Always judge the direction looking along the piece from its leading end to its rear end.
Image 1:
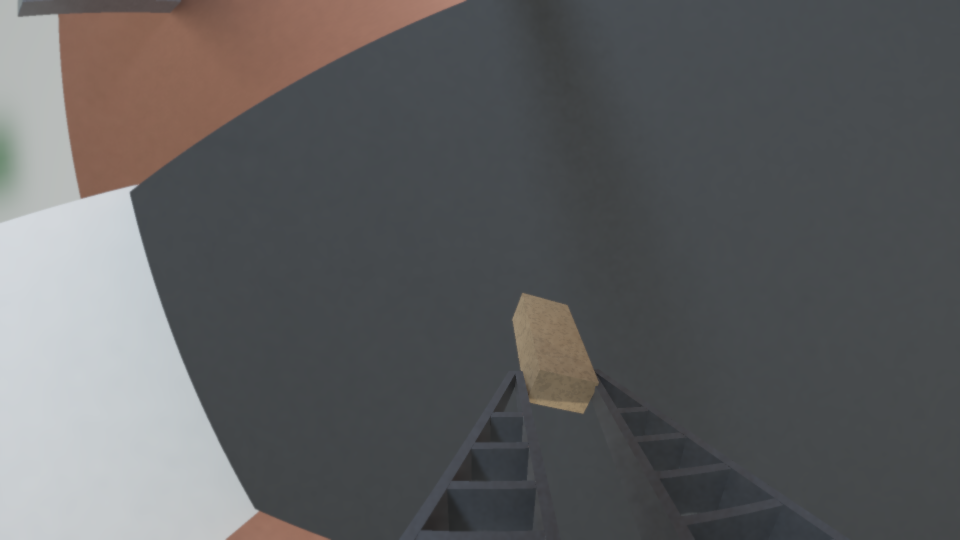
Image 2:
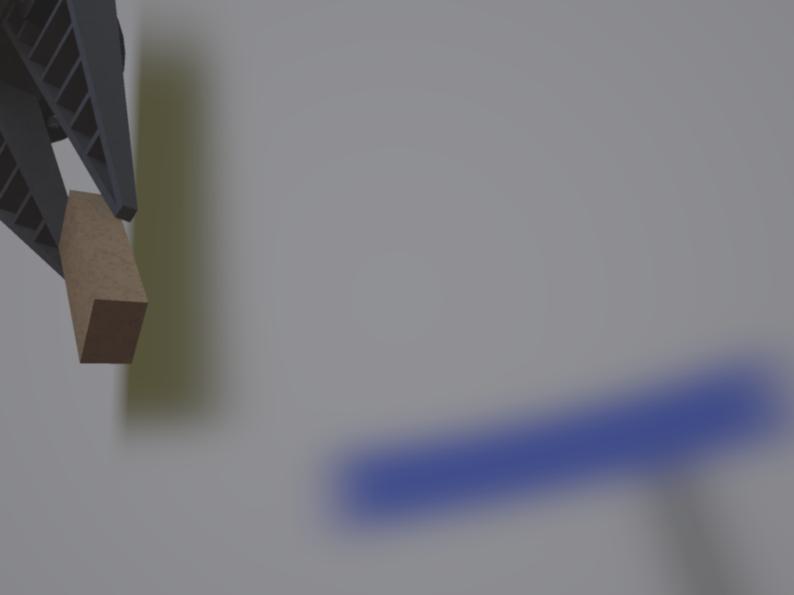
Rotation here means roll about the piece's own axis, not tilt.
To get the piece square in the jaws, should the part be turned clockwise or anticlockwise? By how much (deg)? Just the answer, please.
17 degrees clockwise
